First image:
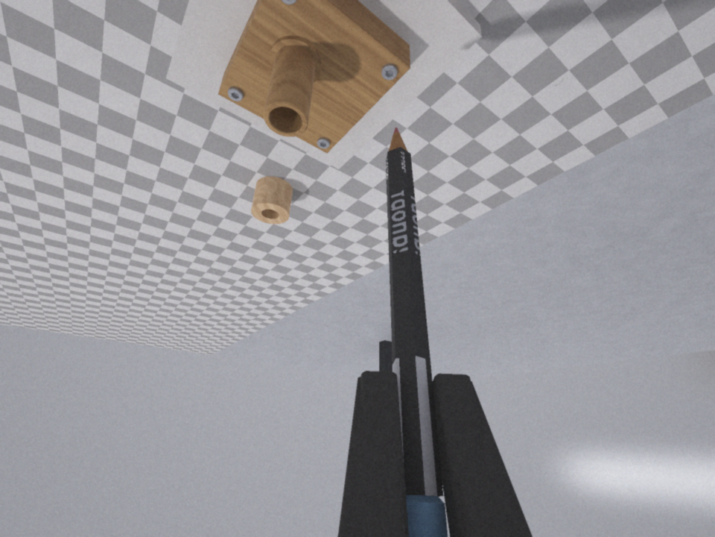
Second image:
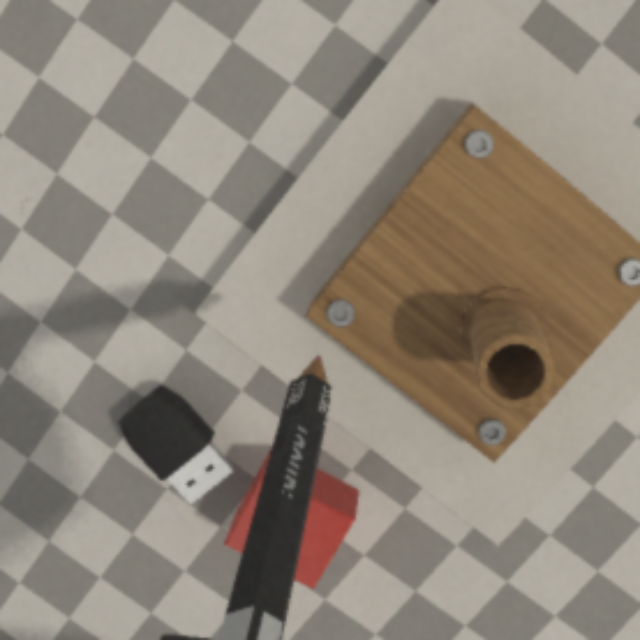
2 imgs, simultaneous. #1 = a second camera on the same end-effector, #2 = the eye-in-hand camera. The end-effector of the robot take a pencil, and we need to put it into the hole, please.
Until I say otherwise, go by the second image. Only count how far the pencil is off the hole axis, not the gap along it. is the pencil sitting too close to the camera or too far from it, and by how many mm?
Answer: too close to the camera, 2.4 mm

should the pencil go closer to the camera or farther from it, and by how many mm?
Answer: farther from the camera, 2.4 mm

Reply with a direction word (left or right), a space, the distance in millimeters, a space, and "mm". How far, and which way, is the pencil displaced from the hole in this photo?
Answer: left 36.4 mm

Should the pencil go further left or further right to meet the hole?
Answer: right

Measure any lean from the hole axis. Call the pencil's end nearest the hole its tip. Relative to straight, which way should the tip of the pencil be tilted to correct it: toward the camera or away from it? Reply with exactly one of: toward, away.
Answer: away

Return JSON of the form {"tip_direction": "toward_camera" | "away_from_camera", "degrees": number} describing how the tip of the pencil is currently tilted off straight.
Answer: {"tip_direction": "toward_camera", "degrees": 9}

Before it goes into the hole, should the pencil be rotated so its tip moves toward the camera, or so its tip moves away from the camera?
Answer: It should be rotated so its tip moves away from the camera.
